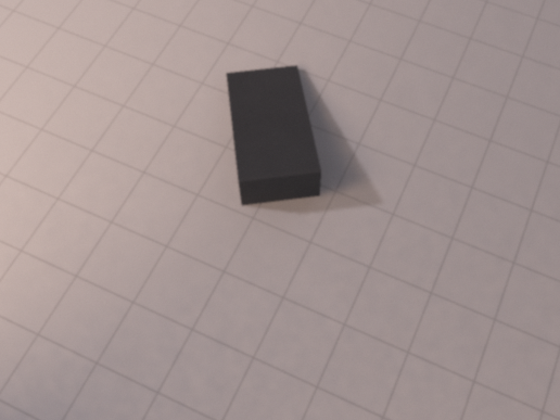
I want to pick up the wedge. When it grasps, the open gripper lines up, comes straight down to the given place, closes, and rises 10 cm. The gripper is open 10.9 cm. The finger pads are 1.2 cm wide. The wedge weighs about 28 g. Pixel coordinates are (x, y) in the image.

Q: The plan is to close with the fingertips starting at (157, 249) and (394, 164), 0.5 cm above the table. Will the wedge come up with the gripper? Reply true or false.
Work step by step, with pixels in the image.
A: Way in: clear.
The fingers overlap it by 1.6 cm from their tips.
They meet a corner or a slope.
That's too steep for friction to hold.
Answer: false
